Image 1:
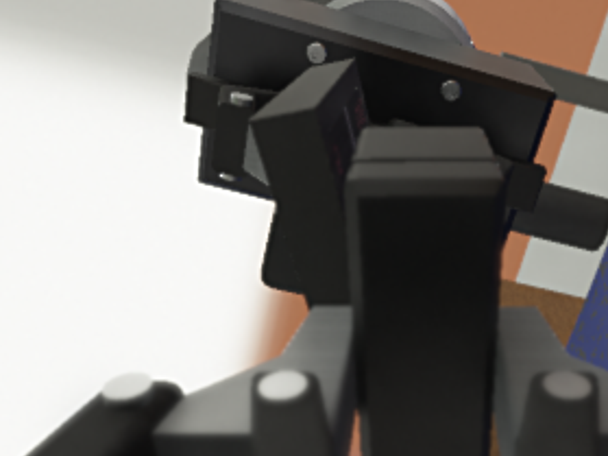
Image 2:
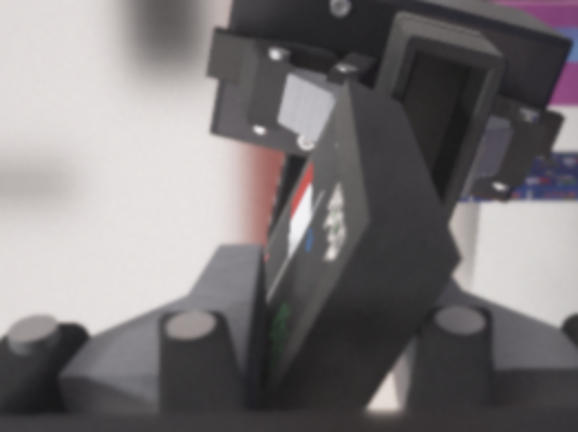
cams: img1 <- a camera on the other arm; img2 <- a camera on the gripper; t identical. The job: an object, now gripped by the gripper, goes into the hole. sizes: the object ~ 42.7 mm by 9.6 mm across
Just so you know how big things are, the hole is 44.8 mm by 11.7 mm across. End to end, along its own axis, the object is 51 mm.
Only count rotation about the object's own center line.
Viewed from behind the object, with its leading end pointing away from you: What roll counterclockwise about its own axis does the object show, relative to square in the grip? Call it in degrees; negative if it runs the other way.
-26
